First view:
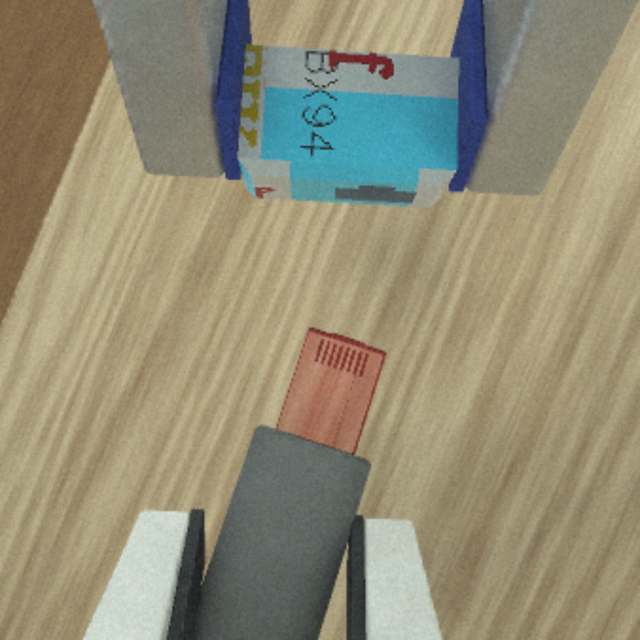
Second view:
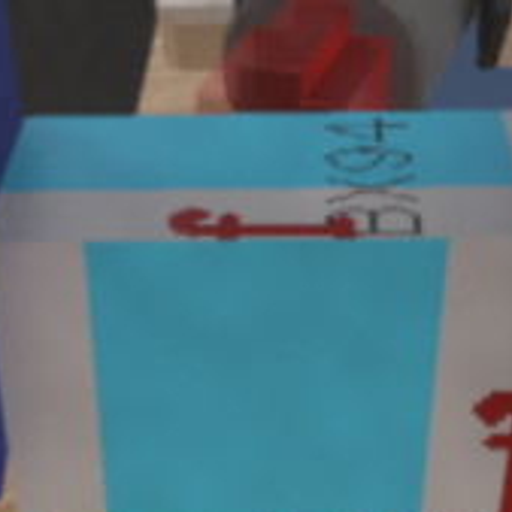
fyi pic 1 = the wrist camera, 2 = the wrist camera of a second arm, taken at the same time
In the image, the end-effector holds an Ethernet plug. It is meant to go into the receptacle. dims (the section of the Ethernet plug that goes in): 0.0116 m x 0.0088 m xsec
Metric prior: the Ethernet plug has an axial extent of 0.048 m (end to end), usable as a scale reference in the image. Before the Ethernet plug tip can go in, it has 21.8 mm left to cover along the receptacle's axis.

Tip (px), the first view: (347, 341)
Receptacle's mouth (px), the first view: (374, 195)
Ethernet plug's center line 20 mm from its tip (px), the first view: (303, 477)
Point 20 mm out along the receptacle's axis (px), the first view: (369, 329)
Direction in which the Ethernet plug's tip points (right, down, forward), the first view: [0.30, -0.93, 0.23]
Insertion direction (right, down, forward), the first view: [0.04, -0.98, 0.21]
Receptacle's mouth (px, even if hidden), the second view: (214, 262)
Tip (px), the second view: (268, 145)
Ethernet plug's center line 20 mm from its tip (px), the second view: (335, 53)
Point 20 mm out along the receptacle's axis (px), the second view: (226, 141)
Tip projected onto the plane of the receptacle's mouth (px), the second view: (262, 276)
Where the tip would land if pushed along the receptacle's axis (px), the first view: (353, 196)
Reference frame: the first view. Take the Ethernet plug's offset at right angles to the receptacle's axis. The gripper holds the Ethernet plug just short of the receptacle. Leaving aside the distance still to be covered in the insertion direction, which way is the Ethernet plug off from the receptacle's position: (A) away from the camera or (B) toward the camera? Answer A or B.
A
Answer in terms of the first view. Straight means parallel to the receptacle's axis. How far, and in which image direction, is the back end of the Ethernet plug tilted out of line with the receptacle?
15° to the left
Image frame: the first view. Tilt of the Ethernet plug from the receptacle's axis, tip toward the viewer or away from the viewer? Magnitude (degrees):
1° away
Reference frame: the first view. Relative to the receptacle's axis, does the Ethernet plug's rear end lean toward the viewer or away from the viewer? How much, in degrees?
1° toward
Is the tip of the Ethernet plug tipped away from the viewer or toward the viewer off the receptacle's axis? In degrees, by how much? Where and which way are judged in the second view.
2° away
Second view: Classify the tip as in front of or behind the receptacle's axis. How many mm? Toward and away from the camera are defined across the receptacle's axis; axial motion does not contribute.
1 mm behind
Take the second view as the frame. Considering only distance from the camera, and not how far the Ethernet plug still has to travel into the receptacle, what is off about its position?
It is too far from the camera
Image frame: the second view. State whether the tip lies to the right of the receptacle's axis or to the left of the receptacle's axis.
Right
